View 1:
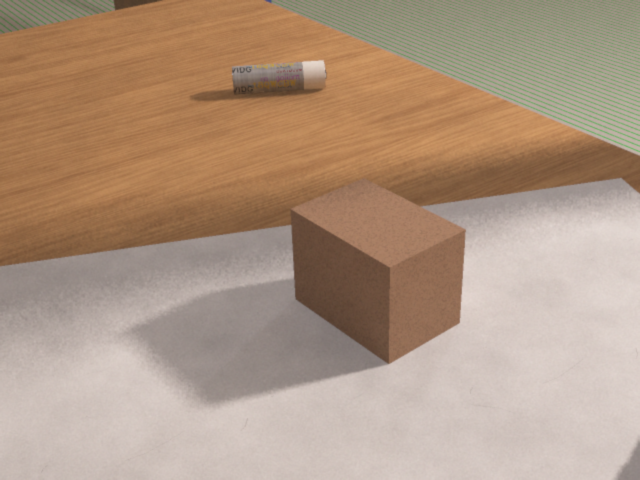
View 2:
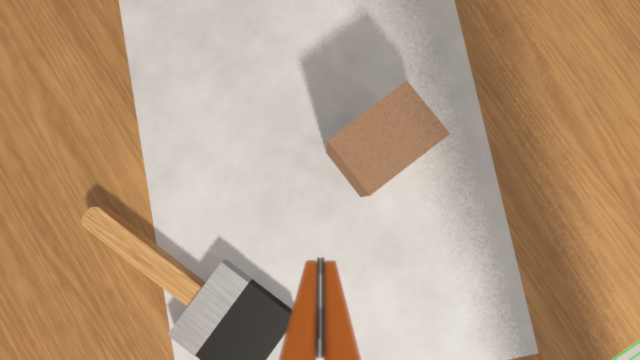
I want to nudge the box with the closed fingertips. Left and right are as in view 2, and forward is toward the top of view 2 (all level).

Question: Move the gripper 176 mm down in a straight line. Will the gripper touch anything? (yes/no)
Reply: yes
